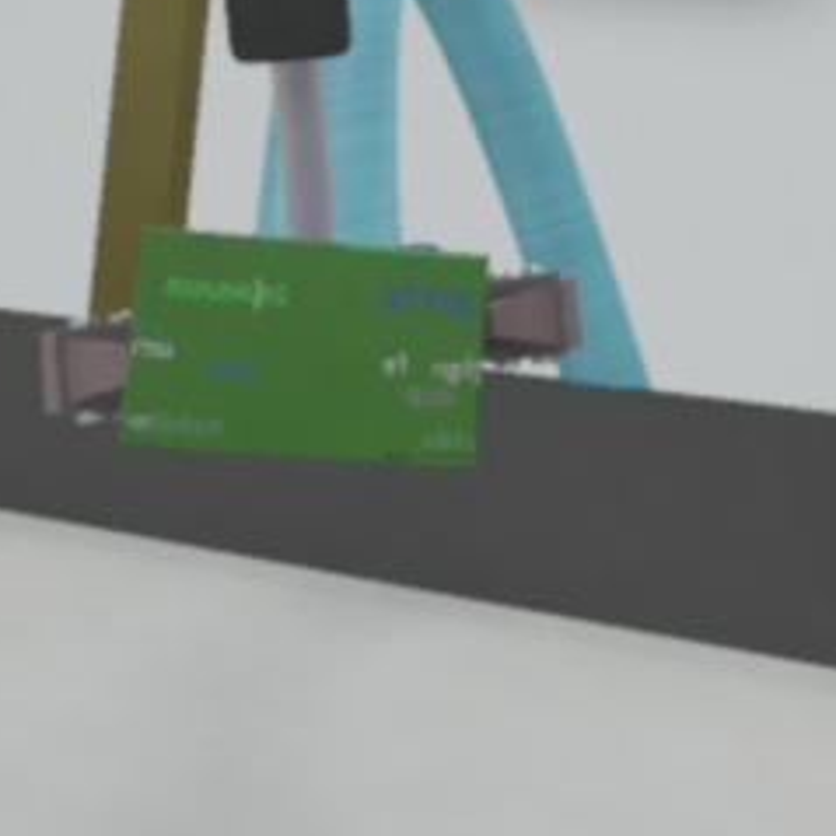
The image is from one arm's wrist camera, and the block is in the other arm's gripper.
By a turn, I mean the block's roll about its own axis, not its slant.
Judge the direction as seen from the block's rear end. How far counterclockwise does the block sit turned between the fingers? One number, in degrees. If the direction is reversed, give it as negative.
+11.0
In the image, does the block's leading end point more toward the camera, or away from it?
Toward
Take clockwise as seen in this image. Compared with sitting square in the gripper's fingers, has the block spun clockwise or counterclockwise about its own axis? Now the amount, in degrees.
11.0 deg clockwise
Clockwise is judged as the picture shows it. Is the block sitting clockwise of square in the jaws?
Yes
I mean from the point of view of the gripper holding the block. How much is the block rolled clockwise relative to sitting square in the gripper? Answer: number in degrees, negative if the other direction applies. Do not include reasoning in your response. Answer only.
-11.0
